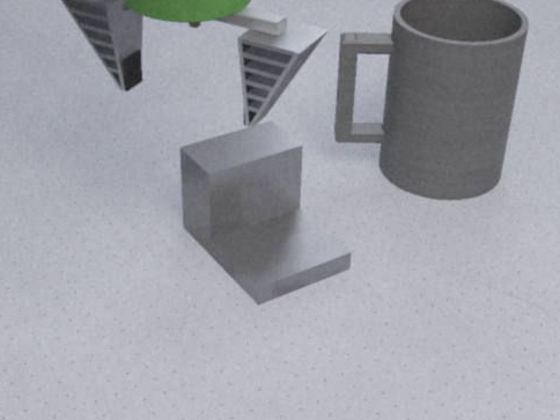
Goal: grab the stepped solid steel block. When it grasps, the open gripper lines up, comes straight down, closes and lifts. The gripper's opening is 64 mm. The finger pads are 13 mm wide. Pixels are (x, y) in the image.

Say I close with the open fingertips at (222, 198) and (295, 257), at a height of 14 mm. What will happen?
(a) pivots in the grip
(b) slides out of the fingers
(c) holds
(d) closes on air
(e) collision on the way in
e
